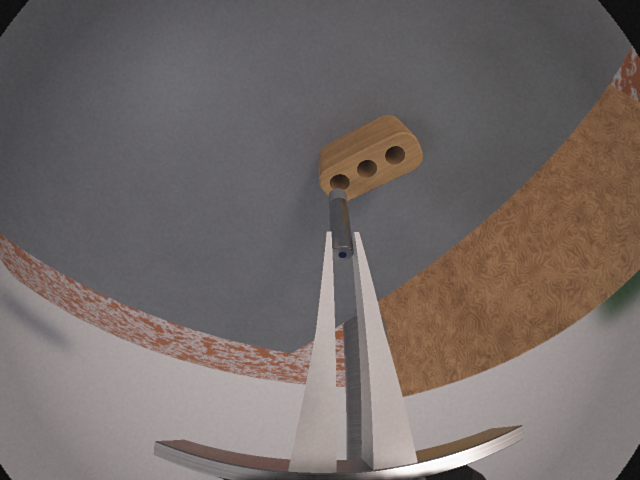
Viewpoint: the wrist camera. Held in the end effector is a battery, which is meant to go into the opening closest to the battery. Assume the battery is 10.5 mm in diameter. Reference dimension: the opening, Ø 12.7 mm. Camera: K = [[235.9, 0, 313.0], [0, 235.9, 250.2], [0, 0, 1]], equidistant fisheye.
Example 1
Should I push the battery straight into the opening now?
Not yet. Tilt the battery's back end 2° towards the camera, pivoting on its tip. Move the battery 2 mm right. Then guide it straight in.

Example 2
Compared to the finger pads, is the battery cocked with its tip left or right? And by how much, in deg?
0°
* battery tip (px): (337, 195)
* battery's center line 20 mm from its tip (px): (339, 218)
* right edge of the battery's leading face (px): (345, 194)
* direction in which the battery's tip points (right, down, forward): [0.02, -0.78, 0.63]
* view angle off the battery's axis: 38°
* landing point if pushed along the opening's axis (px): (336, 184)
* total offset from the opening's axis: 3 mm
